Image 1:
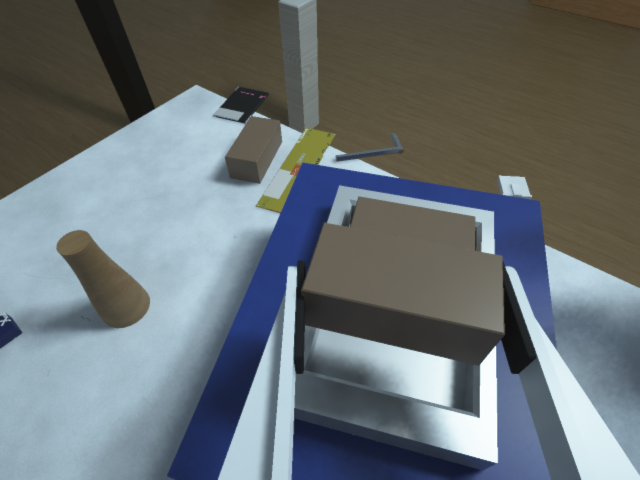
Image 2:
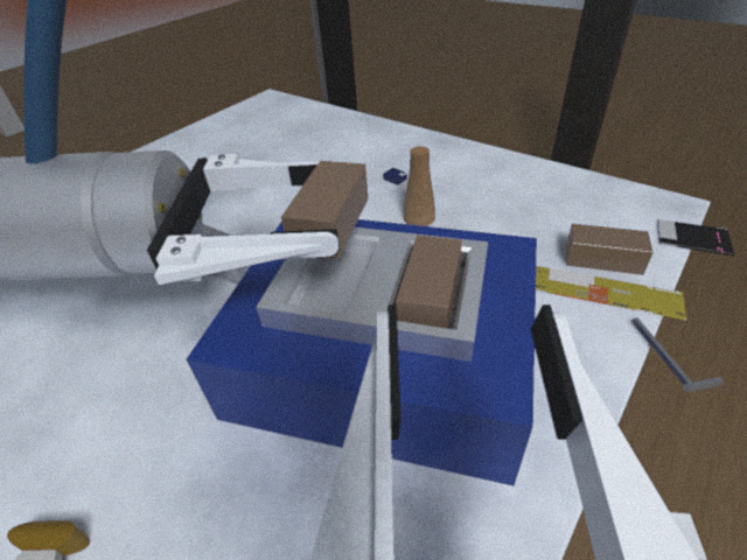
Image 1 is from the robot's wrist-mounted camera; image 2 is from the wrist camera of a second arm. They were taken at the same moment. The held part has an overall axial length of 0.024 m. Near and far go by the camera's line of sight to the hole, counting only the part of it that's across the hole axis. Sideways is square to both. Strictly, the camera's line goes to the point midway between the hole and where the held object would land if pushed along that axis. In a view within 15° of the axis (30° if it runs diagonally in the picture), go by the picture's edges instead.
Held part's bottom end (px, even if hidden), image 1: [394, 309]
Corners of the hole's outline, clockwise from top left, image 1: [325, 293], [475, 326], [474, 411], [304, 368]
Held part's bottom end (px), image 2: [331, 224]
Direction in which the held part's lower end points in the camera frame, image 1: [0.02, 0.62, 0.79]
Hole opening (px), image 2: [334, 267]
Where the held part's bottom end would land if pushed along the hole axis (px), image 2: [337, 264]
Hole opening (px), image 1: [392, 346]
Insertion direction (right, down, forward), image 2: [0.06, 0.74, 0.67]
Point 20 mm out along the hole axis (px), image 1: [399, 324]
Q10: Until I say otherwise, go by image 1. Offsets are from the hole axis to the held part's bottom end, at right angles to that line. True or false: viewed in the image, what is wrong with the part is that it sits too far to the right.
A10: False
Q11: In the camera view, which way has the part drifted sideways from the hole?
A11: To the left
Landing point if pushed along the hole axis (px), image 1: [384, 343]
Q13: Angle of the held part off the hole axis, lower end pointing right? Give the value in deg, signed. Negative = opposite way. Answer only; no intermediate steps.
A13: 0
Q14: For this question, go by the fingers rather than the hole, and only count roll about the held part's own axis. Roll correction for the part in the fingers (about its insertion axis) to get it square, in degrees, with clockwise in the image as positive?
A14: -15°
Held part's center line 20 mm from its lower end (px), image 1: [402, 278]
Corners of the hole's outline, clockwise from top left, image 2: [325, 232], [376, 238], [346, 310], [287, 301]
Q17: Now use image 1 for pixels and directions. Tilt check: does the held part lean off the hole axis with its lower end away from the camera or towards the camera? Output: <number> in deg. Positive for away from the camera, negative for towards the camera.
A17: 0
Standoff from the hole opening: 29.4 mm
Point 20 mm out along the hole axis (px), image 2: [330, 241]
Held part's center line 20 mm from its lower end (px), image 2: [327, 194]
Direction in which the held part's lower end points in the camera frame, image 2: [0.06, 0.74, 0.67]
